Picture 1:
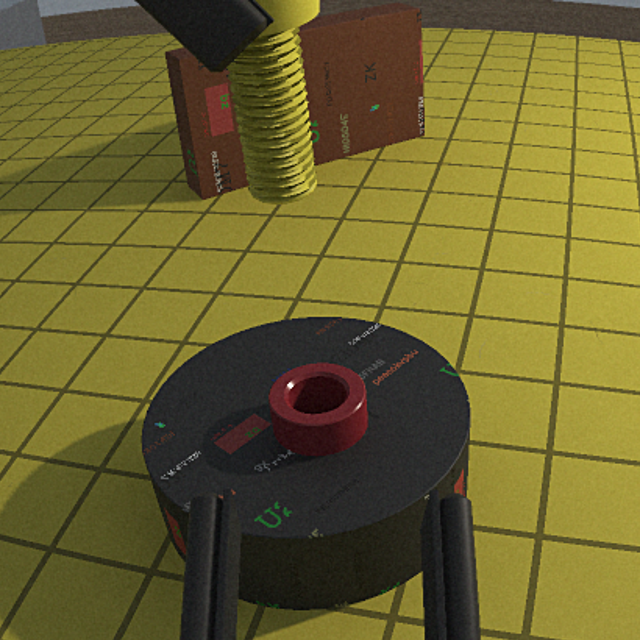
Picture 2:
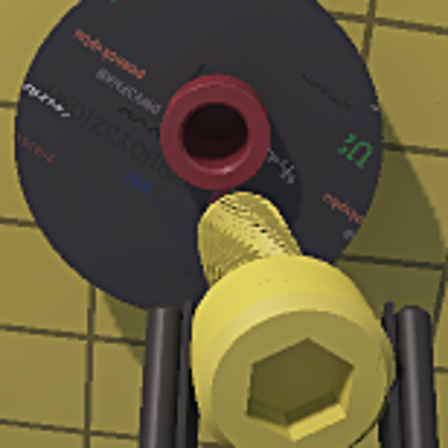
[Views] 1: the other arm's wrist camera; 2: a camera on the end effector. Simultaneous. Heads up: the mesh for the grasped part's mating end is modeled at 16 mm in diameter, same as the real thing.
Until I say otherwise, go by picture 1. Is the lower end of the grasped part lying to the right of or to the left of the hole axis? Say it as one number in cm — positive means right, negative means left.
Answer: -0.22
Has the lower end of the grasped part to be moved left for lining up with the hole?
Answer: no
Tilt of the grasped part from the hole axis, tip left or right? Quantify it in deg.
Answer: right, 1.4°
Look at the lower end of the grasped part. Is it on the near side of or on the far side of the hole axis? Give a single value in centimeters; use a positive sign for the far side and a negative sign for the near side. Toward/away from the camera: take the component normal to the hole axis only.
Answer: -0.56
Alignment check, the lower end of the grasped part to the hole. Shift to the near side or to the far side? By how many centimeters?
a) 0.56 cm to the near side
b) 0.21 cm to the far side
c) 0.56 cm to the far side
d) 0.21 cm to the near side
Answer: c
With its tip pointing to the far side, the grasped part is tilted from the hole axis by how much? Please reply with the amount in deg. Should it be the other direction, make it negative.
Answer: 6.9
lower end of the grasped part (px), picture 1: [283, 186]
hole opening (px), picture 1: [316, 392]
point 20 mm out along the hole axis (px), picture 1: [309, 333]
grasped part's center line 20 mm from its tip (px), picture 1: [271, 109]
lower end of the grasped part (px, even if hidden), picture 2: [240, 234]
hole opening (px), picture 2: [215, 137]
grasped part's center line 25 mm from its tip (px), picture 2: [262, 290]
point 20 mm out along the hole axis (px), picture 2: [213, 159]
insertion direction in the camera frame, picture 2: [-0.07, -0.34, 0.94]
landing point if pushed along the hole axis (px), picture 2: [239, 140]
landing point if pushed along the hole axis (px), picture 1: [310, 406]
